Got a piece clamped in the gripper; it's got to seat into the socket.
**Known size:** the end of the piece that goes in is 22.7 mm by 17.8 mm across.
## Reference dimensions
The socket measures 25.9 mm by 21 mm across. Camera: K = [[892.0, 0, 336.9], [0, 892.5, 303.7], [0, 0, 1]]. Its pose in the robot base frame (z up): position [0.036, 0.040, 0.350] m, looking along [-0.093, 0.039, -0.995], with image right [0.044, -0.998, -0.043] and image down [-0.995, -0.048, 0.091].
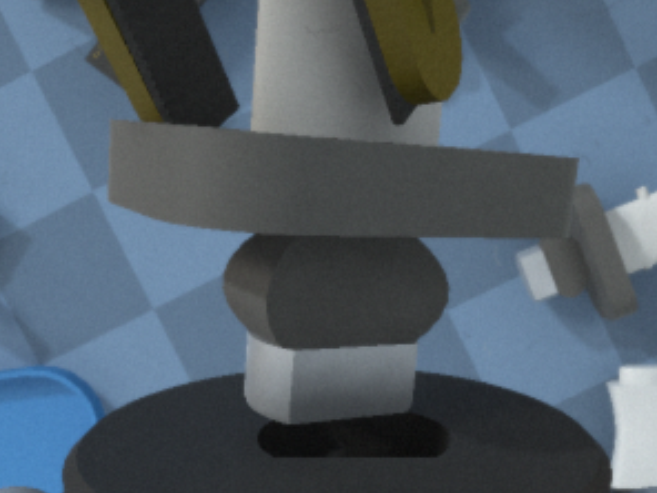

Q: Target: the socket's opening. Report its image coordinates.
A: (354, 435)
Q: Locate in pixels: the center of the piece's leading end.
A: (327, 404)
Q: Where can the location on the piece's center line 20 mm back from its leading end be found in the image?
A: (339, 257)
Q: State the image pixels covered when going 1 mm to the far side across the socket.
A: 2.6
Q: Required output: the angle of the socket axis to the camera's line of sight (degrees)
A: 70
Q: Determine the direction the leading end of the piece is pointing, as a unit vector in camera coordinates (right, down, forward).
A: [-0.08, 0.98, 0.19]
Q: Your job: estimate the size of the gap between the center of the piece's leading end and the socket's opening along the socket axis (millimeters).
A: 3.6
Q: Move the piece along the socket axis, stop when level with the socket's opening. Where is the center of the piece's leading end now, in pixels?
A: (327, 429)
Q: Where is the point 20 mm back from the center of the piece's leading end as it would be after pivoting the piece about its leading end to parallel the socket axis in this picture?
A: (327, 257)
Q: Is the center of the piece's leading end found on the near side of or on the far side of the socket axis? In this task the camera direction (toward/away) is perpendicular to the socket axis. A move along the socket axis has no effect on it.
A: Far side
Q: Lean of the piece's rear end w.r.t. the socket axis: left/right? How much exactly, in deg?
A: 5 degrees right
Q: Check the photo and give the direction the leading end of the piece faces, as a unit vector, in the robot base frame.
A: [-0.99, 0.04, -0.09]
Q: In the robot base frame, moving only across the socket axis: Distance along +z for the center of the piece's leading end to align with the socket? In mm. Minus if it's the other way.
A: 2.2
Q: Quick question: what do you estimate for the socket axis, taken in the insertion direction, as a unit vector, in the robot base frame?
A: [-0.99, -0.04, -0.11]
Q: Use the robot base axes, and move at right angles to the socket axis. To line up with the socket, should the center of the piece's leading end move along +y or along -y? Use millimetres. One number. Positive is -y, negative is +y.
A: 3.7
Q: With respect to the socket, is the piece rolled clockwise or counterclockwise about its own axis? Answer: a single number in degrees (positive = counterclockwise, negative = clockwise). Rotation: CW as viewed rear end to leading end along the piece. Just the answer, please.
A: 30
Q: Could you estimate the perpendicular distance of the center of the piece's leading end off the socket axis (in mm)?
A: 4.3
